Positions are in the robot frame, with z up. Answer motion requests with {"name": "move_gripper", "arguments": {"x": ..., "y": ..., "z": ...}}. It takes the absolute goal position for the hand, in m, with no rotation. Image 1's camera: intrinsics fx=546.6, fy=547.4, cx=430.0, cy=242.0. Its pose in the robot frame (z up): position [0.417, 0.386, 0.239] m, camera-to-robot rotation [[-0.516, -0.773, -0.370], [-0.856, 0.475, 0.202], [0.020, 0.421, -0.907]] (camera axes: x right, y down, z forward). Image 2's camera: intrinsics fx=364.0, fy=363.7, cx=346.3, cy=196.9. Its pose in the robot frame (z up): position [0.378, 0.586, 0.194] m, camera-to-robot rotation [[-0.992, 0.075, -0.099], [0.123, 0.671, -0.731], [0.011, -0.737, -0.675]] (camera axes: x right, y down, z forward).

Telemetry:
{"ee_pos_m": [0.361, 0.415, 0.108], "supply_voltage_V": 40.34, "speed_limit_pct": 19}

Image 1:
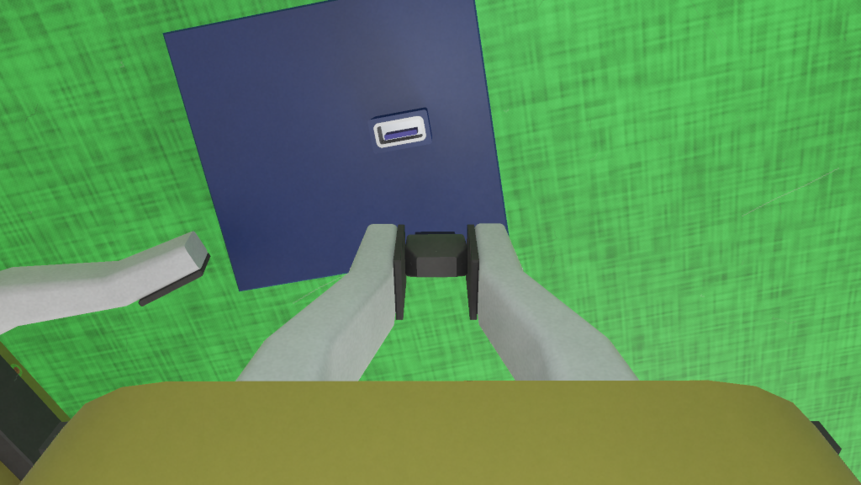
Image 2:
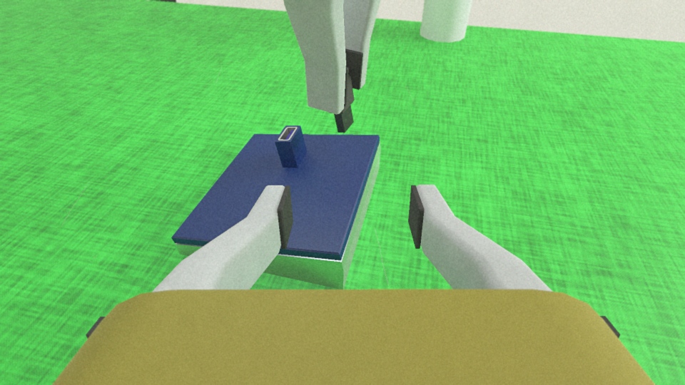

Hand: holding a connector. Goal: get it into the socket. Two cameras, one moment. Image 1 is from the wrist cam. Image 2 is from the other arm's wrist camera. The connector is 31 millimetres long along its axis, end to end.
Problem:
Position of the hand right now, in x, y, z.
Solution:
[0.361, 0.415, 0.108]
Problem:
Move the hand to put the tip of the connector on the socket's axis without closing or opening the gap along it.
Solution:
{"name": "move_gripper", "arguments": {"x": 0.393, "y": 0.408, "z": 0.103}}
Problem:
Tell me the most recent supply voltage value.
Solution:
40.34 V
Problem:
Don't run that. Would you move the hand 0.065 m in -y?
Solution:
{"name": "move_gripper", "arguments": {"x": 0.361, "y": 0.350, "z": 0.108}}
